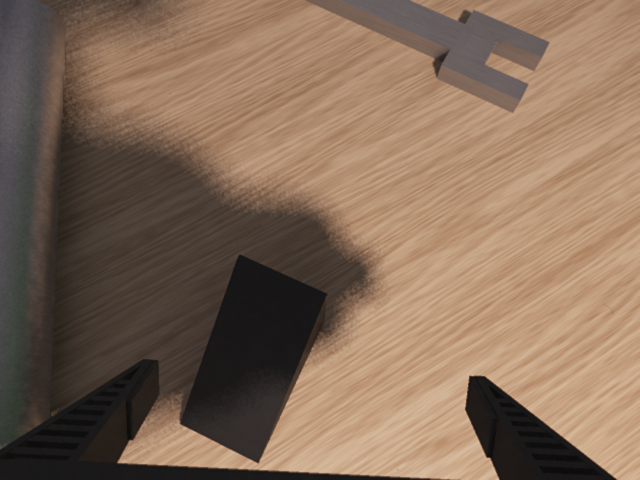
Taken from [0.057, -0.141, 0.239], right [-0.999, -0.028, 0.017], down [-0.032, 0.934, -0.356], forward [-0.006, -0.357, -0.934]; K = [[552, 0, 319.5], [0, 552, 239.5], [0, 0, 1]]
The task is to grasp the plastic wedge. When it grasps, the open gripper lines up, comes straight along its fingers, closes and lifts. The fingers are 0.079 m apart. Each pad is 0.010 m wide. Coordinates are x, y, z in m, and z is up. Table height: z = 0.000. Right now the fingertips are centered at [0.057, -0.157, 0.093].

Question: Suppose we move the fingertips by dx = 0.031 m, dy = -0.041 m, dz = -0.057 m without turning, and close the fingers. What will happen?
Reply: It's held firmly, and lifts cleanly.
